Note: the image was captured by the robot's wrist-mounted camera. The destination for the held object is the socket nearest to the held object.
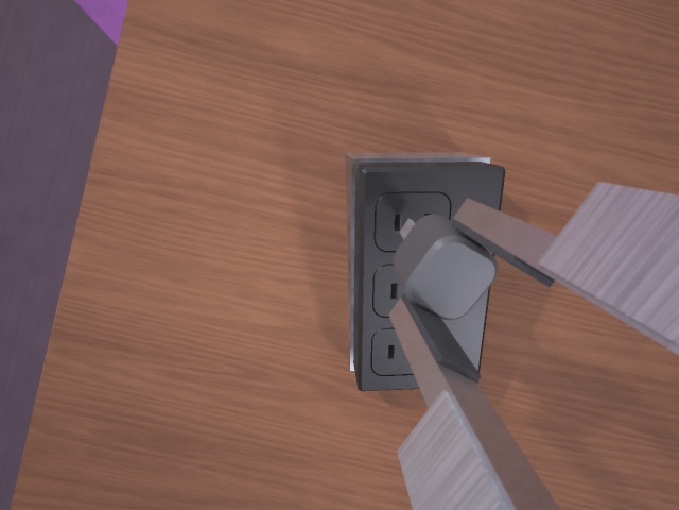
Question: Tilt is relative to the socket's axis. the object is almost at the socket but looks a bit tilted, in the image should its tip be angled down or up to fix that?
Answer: its tip should be angled down.

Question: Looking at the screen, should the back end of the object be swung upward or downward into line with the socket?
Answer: upward

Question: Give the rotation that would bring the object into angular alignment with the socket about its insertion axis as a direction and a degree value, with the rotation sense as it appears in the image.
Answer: anticlockwise 30.7 deg

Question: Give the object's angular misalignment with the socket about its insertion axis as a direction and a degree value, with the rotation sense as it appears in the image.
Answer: clockwise 30.7 deg

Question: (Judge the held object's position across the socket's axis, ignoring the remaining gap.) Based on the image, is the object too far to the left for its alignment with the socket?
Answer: Yes
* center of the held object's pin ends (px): [419, 233]
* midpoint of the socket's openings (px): [412, 222]
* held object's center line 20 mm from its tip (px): [433, 253]
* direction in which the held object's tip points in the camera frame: [-0.05, -0.39, 0.92]
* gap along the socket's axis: 15.0 mm
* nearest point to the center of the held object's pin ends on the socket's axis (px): [421, 232]
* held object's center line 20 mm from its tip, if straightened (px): [434, 249]
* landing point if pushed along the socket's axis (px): [410, 224]
